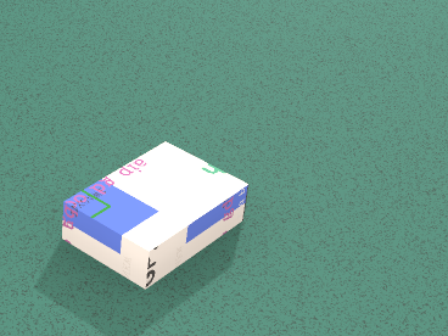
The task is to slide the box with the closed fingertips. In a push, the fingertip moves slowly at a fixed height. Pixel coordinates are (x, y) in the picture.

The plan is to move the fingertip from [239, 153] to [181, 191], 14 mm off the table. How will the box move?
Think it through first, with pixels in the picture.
In the picture, it goes mostly left.
The center of mass is at [156, 211].
The push's line passes through the center of mass.
Pushing left, through the center of mass, slides it with almost no turn.
Answer: It slides along with almost no turn.
